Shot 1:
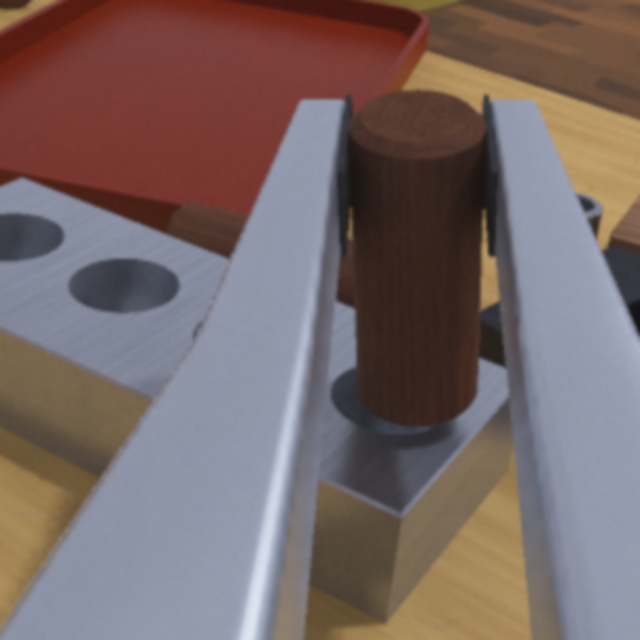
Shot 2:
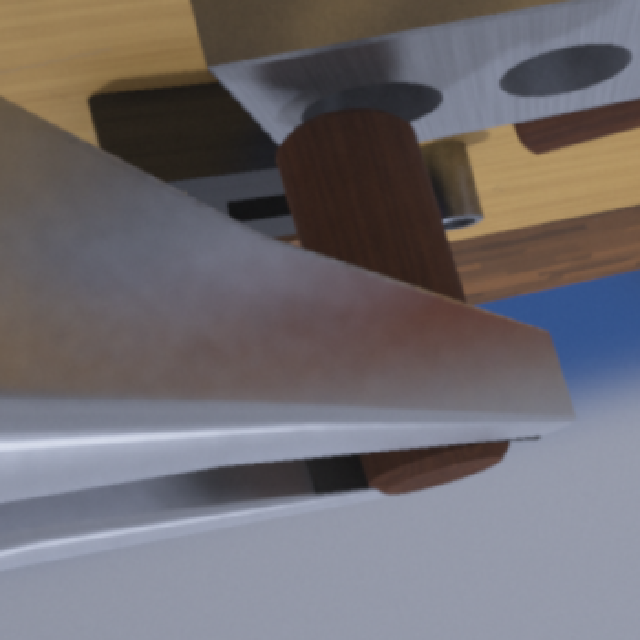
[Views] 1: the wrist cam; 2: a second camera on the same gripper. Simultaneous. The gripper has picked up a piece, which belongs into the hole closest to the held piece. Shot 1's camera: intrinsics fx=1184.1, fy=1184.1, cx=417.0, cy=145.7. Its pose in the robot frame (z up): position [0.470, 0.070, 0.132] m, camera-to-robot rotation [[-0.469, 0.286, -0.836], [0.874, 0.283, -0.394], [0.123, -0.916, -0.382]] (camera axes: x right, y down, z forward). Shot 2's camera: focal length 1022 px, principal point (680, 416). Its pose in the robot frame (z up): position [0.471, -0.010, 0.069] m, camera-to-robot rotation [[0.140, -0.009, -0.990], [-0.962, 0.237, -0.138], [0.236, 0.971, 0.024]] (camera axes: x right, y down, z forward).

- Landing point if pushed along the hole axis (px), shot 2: (338, 114)
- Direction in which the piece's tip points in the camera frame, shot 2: [-0.31, -0.94, 0.12]
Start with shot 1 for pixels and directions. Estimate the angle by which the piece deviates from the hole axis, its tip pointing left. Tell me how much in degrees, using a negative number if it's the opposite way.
-6.6
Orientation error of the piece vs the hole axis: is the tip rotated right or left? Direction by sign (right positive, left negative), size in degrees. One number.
6.6
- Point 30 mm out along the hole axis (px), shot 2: (424, 316)
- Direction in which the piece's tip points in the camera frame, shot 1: [0.00, 0.87, 0.48]
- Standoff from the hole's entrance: 3.2 mm
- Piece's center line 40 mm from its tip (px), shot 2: (423, 406)
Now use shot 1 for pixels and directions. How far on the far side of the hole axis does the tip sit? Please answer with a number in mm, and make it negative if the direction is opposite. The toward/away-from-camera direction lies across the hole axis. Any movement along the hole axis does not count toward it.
-2.4
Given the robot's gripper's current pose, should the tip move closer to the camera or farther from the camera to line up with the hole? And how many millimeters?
Farther, 2.4 mm
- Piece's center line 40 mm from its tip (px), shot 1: (417, 176)
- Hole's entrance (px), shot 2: (373, 109)
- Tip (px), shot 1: (417, 392)
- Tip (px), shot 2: (344, 137)
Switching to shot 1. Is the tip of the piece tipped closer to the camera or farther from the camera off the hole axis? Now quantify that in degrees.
Farther, 6.9°
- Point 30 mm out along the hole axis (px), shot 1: (413, 233)
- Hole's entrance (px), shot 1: (390, 397)
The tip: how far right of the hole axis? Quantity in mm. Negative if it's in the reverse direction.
4.1
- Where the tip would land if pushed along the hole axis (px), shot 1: (415, 409)
